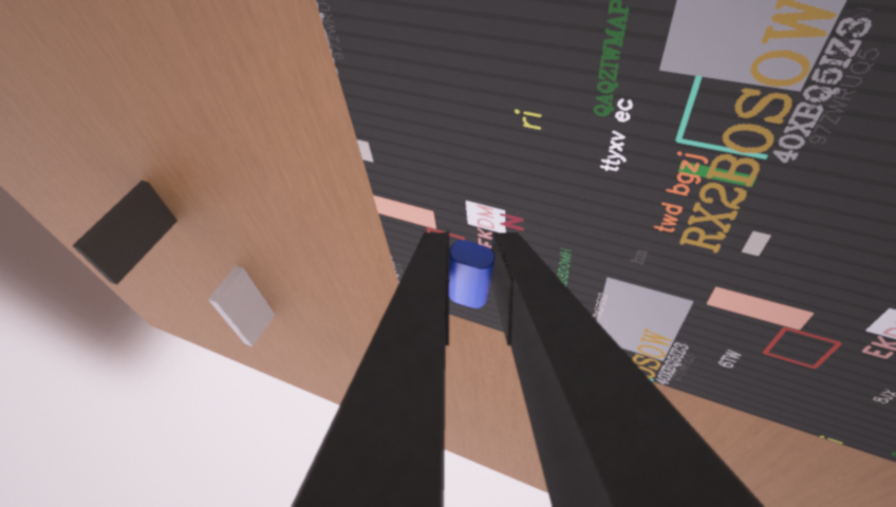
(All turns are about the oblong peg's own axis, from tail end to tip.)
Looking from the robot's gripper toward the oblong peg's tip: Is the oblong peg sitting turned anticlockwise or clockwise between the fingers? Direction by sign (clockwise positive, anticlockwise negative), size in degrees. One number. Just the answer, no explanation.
17.7

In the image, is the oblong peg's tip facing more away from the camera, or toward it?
away

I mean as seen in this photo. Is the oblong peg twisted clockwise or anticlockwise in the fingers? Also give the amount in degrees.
17.7° clockwise

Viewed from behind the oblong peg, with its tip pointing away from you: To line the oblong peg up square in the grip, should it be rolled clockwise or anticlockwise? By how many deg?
17.7° anticlockwise

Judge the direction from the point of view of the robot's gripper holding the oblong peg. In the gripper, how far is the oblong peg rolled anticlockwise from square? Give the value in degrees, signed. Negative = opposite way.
-17.7
